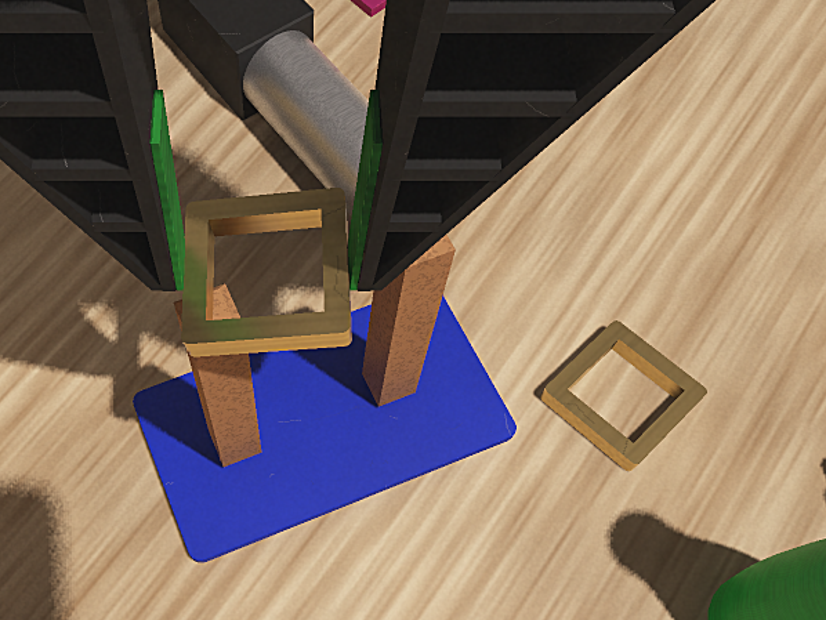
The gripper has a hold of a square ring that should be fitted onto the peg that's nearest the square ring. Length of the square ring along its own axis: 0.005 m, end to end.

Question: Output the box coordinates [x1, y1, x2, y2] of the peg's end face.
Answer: [183, 288, 233, 333]
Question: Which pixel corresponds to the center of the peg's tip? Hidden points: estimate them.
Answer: [208, 310]
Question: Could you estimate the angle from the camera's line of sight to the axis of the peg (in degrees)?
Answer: 31
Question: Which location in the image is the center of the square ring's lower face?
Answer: [269, 280]
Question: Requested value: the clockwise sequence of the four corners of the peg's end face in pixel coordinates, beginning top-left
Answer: [183, 301], [219, 288], [233, 319], [196, 333]
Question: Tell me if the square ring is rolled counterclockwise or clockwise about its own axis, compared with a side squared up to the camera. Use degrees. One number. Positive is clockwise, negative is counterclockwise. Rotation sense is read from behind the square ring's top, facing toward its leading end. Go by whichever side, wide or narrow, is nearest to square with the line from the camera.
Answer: 14
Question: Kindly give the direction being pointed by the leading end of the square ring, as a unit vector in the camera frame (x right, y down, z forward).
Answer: [0.15, 0.35, 0.93]
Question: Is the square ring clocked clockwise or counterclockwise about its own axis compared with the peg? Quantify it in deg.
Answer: 22° clockwise
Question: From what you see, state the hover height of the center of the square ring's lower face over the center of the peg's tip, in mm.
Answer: 2.0
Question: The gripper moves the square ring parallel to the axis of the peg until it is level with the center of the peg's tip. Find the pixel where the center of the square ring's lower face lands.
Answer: [269, 286]
